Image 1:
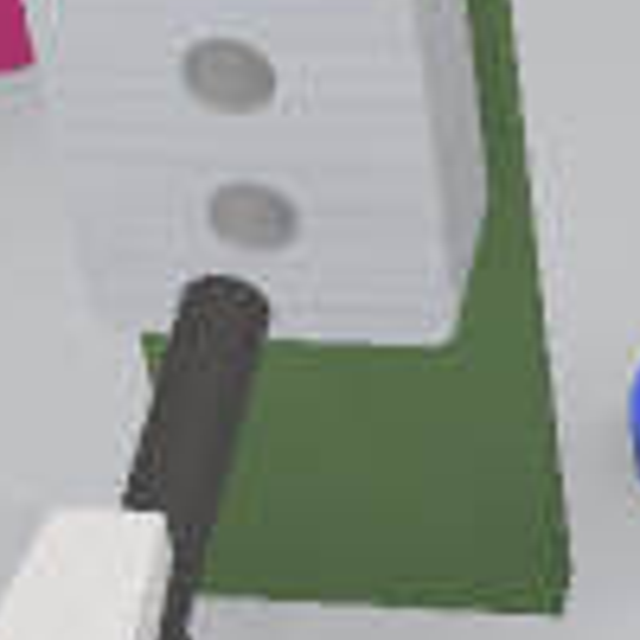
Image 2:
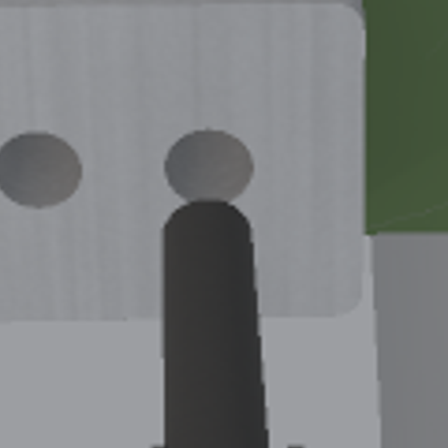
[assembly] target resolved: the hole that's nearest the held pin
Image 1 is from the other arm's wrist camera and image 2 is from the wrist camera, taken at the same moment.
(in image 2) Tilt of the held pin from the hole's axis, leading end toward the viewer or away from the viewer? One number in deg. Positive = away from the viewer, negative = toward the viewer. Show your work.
If it were straight, the held pin would be seen about 33° from end-on
It's seen about 33° from end-on
Its rear end leans 33 - 33 = 0°
Final answer: 0
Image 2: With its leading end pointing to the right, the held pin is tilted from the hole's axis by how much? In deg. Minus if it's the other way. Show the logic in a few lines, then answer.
Leading end at (207, 237)
20 mm back along its center line: (214, 387)
If it were straight, that would be at (201, 388)
The difference has a component of 12.3 px to the right
At about 13.57 px/mm, that's 12.3 / 13.57 = 0.9 mm
Its rear end leans asin(0.9 / 20) = 3° that way, so its leading end points to the left
Final answer: -3
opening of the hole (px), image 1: (253, 218)
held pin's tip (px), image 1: (226, 307)
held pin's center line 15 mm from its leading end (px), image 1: (187, 443)
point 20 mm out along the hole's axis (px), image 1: (202, 385)
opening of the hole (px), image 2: (208, 167)
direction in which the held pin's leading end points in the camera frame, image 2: [-0.07, -0.41, 0.91]
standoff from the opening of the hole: 10.8 mm
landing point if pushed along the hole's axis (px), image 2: (209, 167)
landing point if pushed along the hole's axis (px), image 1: (253, 218)
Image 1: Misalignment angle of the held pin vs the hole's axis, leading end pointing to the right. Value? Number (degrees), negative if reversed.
-1
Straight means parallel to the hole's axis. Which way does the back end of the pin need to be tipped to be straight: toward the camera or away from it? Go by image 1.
The back end needs to be tipped toward the camera.
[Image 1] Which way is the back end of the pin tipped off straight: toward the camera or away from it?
The back end is tipped away from the camera.
